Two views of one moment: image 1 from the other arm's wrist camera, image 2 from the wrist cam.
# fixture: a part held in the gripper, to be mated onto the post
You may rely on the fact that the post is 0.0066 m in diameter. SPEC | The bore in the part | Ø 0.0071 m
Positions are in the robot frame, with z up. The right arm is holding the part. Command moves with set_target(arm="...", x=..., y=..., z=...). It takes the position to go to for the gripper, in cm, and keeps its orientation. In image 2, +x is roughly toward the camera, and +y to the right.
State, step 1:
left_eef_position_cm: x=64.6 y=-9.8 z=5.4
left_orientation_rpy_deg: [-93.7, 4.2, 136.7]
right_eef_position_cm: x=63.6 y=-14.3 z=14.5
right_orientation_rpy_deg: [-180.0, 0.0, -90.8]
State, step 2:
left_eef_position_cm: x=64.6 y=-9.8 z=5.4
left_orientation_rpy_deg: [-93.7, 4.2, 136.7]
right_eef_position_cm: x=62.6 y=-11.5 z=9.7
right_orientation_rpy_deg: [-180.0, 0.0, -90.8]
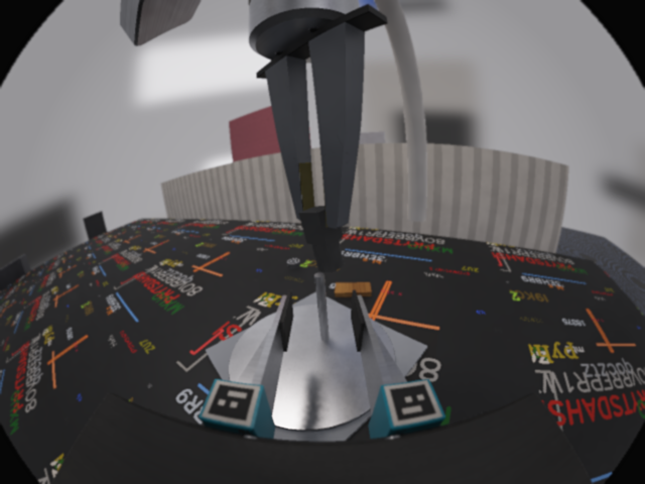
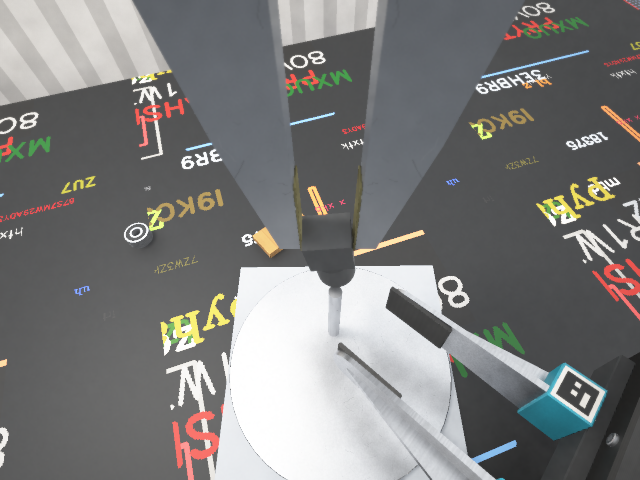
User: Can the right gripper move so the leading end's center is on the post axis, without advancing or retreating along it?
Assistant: set_target(arm="right", x=63.6, y=-11.6, z=9.7)

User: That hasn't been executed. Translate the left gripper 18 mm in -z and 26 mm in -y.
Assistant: set_target(arm="left", x=64.6, y=-12.4, z=3.6)

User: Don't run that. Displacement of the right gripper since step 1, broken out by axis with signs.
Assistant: x=-1.0 y=2.8 z=-4.8
